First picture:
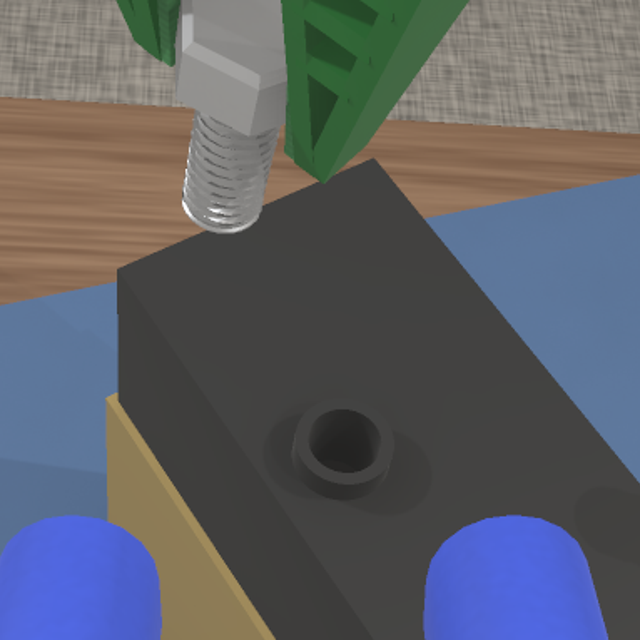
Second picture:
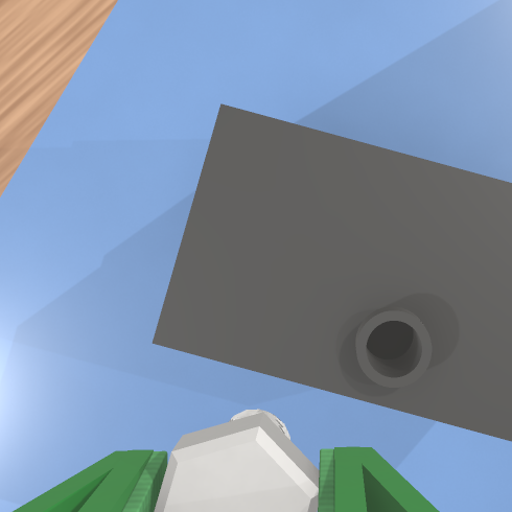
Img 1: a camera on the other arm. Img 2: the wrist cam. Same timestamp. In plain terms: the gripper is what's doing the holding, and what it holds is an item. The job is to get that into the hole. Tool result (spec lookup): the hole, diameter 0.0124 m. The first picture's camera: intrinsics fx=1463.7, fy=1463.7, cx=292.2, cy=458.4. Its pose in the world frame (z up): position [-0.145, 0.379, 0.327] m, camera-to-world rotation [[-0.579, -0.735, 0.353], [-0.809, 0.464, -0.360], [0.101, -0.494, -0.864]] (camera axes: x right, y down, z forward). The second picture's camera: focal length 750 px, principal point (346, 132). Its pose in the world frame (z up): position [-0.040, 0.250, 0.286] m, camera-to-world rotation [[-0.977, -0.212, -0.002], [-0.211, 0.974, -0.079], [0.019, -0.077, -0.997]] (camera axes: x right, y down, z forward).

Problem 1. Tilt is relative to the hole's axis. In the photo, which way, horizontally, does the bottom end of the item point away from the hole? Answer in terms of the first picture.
Left

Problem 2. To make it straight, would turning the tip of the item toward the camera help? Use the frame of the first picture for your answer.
No

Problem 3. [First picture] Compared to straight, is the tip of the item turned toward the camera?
Yes

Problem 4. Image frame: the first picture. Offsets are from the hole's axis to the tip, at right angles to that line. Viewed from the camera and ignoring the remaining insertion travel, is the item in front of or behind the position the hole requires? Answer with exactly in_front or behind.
behind
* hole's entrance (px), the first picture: (344, 440)
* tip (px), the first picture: (220, 204)
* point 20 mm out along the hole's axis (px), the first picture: (361, 376)
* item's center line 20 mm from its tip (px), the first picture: (240, 105)
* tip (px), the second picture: (254, 445)
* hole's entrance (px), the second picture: (394, 349)
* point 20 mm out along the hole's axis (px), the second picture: (402, 370)
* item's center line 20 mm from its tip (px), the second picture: (243, 483)
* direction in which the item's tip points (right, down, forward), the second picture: [-0.05, 0.15, 0.99]
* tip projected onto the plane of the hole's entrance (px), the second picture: (274, 378)
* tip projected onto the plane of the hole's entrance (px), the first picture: (205, 368)

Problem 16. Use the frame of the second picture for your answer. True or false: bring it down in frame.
False

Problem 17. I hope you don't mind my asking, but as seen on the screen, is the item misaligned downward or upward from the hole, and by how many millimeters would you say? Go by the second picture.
Downward, 6.3 mm
